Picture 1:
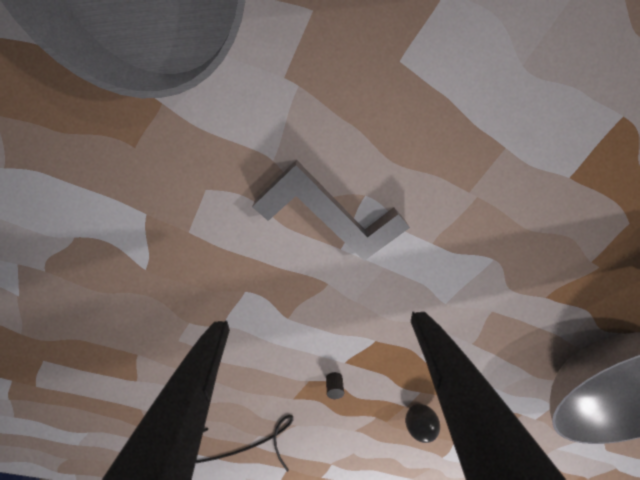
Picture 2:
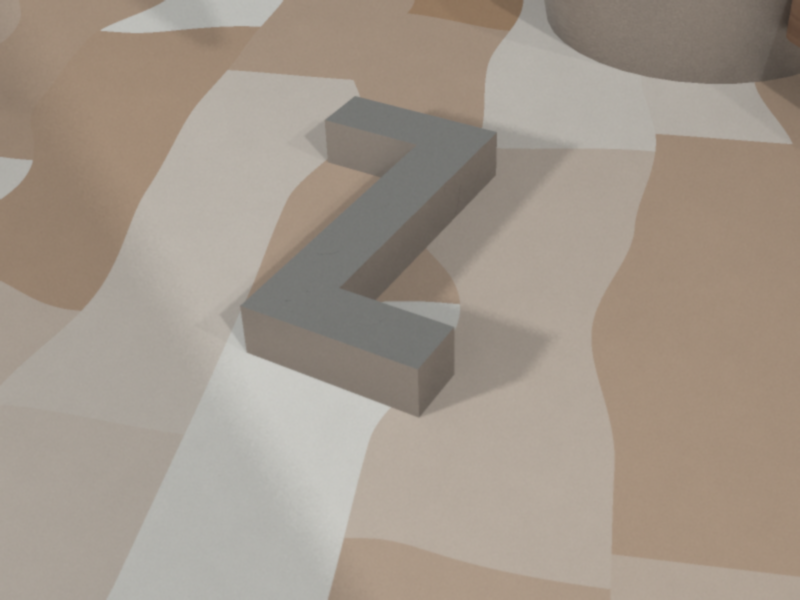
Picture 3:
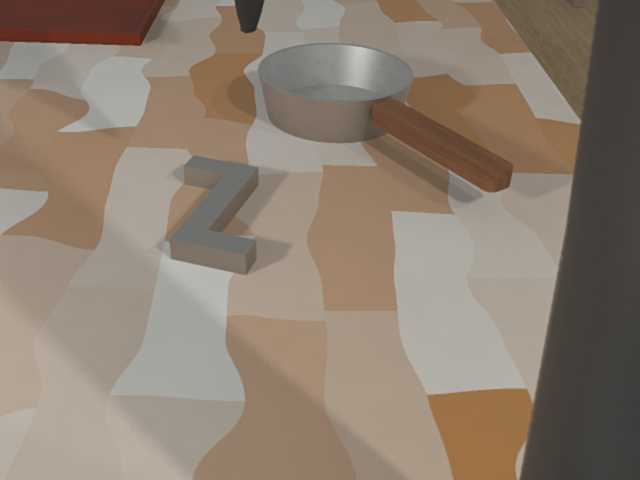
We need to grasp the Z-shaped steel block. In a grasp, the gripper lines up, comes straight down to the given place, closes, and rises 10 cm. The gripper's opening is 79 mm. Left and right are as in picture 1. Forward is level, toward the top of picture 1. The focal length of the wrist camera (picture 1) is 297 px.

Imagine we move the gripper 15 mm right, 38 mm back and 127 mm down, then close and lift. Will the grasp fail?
Yes.

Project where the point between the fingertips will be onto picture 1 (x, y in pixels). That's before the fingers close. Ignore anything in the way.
(332, 241)

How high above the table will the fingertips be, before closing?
2 mm
